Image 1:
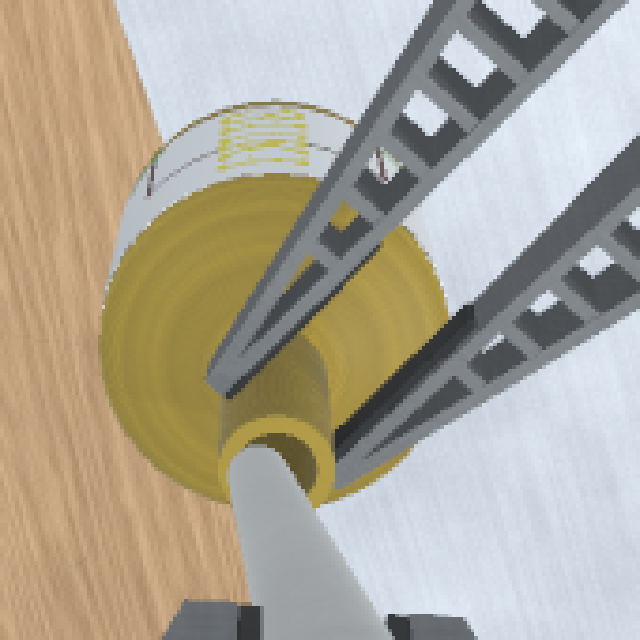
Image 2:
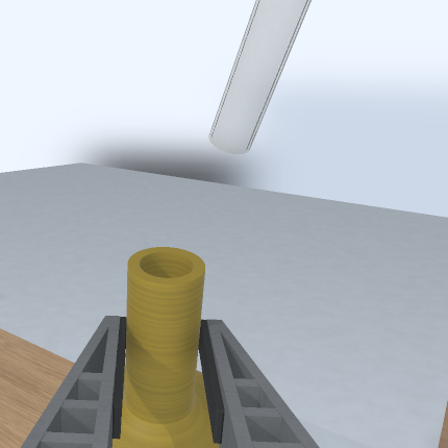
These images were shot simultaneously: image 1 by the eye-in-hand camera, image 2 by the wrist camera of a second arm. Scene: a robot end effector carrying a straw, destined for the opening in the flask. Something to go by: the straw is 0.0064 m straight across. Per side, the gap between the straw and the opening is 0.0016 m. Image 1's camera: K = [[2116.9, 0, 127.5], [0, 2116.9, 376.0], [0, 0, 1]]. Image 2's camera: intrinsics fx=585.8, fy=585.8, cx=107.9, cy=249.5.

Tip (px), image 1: (258, 475)
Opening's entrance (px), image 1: (276, 470)
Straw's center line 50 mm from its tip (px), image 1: (276, 522)
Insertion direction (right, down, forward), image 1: [0.06, -0.35, 0.93]
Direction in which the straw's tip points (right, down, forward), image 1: [0.03, -0.03, 1.00]
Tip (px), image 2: (229, 141)
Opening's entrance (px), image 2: (166, 264)
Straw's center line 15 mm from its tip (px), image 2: (266, 45)
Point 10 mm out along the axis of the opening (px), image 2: (169, 212)
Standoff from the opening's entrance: 24.3 mm
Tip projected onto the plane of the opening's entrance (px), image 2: (215, 282)
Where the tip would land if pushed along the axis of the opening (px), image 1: (258, 392)
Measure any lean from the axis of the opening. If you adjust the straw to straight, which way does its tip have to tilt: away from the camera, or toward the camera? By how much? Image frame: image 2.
Toward the camera, 14 degrees
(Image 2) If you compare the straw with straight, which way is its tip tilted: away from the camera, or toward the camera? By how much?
Away from the camera, 14 degrees
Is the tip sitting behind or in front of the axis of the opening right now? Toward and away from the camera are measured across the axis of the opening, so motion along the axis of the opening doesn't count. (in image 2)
In front
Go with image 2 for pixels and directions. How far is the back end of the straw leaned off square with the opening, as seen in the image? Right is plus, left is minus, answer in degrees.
13°
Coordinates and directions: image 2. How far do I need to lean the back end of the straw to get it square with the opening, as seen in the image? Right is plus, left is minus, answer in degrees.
-13°
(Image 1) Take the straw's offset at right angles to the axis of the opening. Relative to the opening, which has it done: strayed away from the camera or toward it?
toward
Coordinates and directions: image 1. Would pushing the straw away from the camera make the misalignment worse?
No
